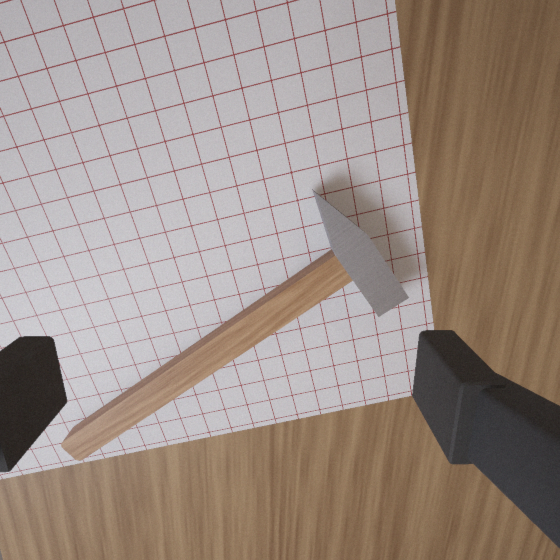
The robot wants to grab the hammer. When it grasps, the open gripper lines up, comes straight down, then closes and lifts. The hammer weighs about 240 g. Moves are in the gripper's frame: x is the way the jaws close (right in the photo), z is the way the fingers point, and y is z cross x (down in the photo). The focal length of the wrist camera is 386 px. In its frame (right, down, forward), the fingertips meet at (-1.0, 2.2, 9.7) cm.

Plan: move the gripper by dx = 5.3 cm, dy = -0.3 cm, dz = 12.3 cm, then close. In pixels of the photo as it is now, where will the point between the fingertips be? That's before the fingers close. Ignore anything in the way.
(355, 243)

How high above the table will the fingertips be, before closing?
1.6 cm

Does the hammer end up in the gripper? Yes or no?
Yes
